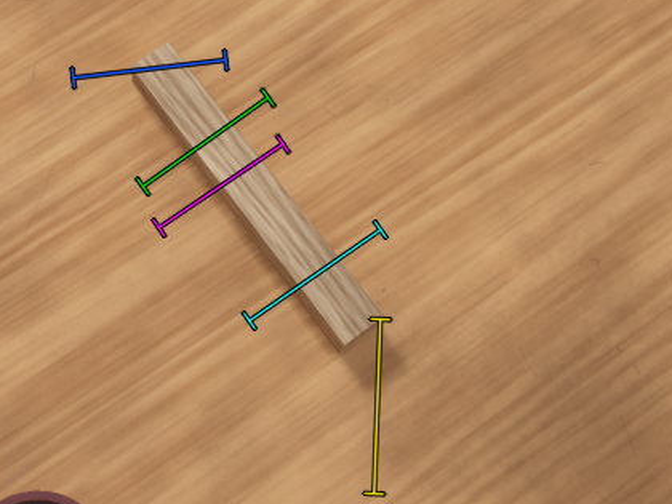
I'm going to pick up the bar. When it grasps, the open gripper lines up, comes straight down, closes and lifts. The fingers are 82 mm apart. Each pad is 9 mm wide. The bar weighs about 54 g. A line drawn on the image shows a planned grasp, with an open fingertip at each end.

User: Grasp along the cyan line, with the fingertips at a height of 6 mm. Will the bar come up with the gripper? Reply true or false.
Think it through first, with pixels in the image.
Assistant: Open fingertips: (249, 320) and (380, 229)
Way in: clear.
The fingers overlap it by 15 mm from their tips.
Width at the pads: 23 mm
Once gripped, the pads press on it head-on.
Weight: about 54 g
Center of mass: (251, 192), 52 mm horizontally from the middle of where it's gripped
The pads can hold that.
Answer: true
